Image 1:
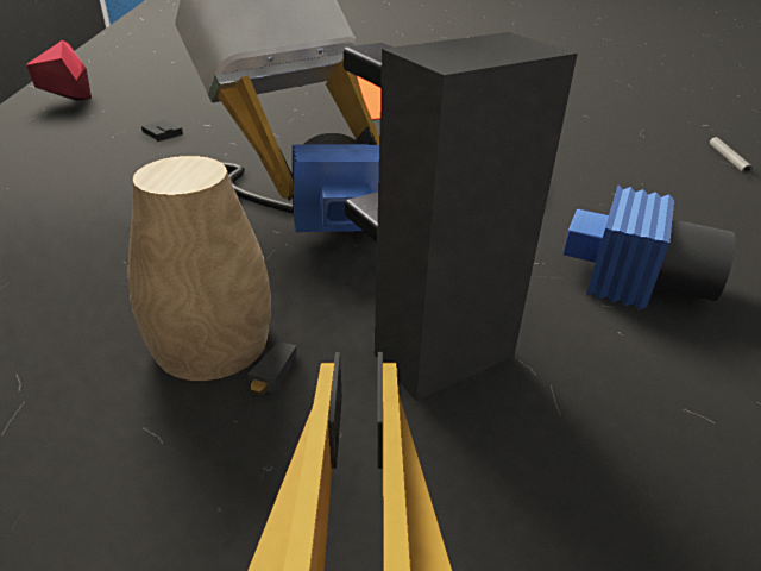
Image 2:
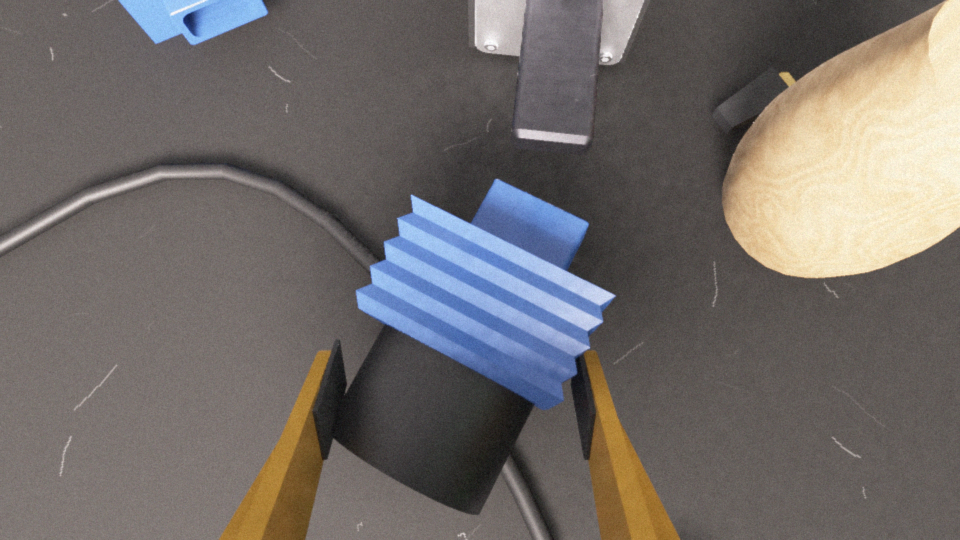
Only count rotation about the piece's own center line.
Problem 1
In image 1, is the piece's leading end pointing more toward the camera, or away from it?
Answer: toward
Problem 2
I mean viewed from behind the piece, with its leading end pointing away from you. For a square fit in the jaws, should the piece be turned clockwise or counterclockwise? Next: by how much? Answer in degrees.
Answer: 4° clockwise
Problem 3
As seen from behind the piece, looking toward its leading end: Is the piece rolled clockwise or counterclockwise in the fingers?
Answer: counterclockwise
